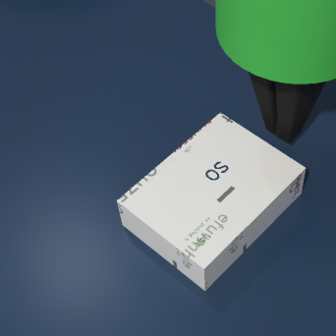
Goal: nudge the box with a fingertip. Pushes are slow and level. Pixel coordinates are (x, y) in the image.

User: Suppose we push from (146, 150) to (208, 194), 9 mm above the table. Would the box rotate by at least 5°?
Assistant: No
